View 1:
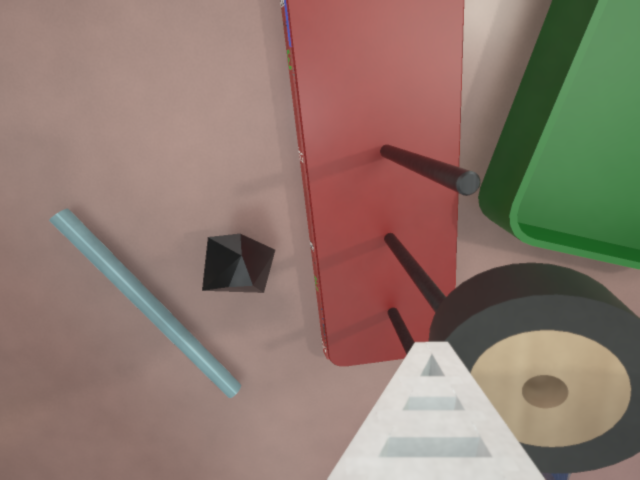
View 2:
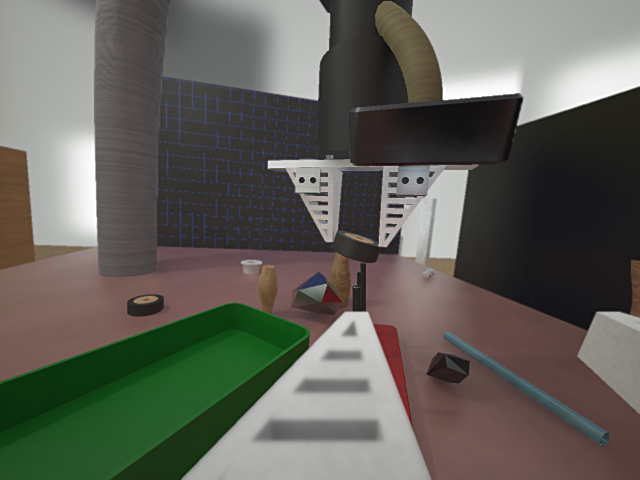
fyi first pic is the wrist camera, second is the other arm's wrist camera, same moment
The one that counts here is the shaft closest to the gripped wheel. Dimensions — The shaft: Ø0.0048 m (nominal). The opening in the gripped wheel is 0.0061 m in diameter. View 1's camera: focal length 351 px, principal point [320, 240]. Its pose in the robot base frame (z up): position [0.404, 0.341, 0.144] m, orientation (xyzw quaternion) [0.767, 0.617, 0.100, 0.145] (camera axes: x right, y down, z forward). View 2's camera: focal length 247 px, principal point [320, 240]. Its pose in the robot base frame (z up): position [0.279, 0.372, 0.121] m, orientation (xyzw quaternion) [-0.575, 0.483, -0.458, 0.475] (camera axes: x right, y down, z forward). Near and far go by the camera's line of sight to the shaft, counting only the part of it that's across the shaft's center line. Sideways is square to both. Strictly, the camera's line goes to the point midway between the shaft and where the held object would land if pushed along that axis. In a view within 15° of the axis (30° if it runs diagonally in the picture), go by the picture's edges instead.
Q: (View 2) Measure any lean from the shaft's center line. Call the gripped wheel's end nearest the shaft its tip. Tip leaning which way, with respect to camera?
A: Away from the camera.

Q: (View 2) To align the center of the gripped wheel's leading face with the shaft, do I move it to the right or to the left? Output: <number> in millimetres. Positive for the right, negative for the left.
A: 4.4

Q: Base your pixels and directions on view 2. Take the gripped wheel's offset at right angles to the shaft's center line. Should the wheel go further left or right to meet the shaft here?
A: right

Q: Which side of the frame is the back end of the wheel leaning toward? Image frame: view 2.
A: Right

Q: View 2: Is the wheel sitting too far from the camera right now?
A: No
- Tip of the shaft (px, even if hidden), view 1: [463, 334]
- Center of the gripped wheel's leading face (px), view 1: [522, 343]
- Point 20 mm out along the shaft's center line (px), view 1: [515, 402]
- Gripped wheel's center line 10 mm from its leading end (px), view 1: [540, 382]
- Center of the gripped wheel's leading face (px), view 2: [353, 254]
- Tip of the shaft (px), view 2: [360, 272]
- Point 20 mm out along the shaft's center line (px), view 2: [360, 245]
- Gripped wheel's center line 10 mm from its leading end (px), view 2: [358, 240]
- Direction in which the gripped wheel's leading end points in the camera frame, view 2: [-0.27, 0.94, 0.20]
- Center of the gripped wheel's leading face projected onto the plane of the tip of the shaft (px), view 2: [354, 274]
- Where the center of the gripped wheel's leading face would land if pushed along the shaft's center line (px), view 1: [481, 302]

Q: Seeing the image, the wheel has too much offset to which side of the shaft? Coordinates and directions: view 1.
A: The right
